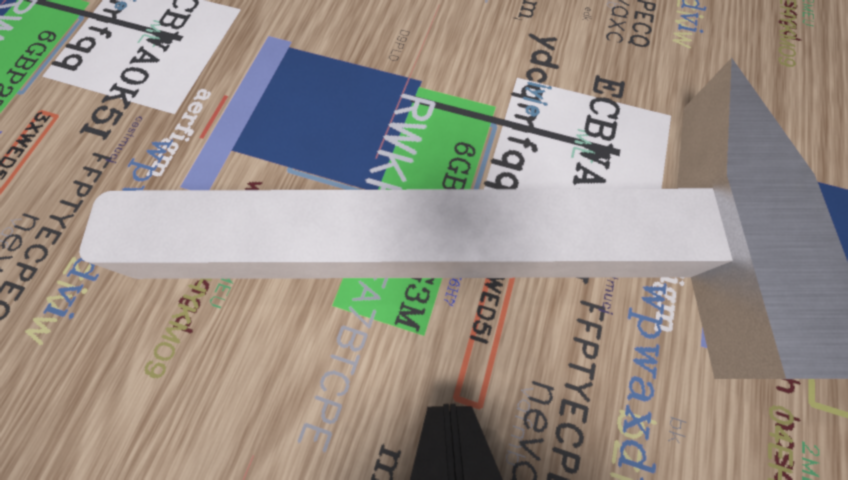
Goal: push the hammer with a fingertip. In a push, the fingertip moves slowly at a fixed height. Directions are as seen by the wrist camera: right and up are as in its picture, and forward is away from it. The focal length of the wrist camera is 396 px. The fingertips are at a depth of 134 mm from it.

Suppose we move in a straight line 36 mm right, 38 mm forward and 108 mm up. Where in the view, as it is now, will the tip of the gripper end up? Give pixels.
(526, 132)

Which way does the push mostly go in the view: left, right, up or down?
up

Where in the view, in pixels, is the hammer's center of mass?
(712, 240)

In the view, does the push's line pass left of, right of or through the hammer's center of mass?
Left of it

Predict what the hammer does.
It slides, and turns clockwise by about 40° (seen from above).

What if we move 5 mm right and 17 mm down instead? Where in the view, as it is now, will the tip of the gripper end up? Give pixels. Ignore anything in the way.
(463, 468)

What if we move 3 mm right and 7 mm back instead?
(458, 428)

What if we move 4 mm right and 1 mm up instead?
(461, 415)

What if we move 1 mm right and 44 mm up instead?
(453, 290)

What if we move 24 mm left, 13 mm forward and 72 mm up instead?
(383, 208)

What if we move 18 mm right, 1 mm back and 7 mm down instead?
(504, 441)
